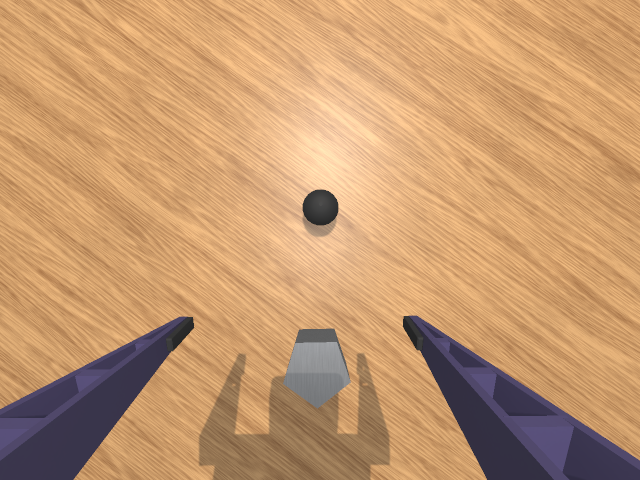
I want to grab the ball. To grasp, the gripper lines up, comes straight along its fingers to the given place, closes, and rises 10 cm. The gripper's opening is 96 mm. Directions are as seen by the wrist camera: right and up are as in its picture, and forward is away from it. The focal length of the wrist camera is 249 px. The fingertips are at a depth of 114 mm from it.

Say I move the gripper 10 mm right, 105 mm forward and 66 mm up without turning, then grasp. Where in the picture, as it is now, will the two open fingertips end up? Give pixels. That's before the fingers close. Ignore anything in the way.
(265, 207) and (374, 207)

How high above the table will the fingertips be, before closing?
19 mm

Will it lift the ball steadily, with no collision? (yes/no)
yes
